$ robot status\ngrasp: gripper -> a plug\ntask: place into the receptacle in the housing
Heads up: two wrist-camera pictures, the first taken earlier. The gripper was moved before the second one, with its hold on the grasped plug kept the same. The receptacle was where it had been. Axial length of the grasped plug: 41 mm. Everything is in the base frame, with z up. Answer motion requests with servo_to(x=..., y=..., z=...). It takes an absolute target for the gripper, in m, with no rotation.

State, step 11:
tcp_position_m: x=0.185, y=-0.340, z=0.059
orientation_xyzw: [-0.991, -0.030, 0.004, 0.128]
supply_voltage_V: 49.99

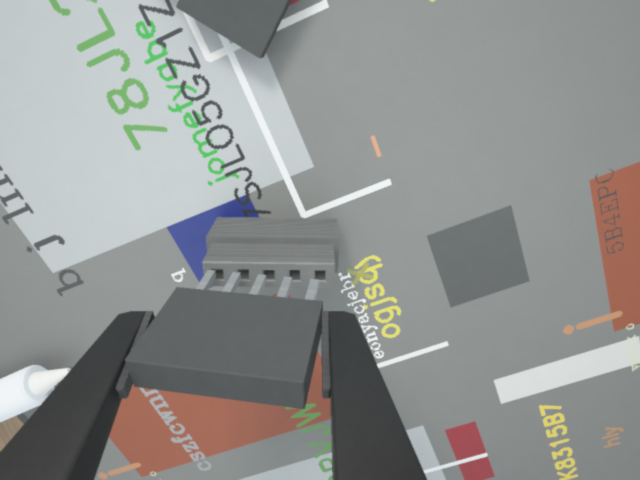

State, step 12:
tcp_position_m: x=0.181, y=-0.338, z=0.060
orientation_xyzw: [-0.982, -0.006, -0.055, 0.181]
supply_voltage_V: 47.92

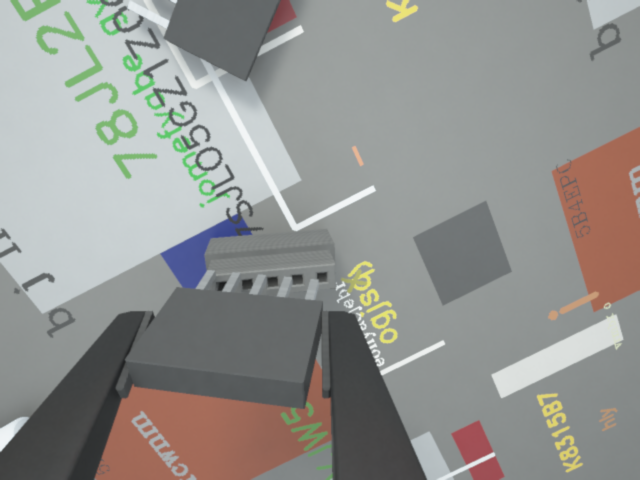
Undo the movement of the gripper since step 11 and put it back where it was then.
servo_to(x=0.185, y=-0.340, z=0.059)
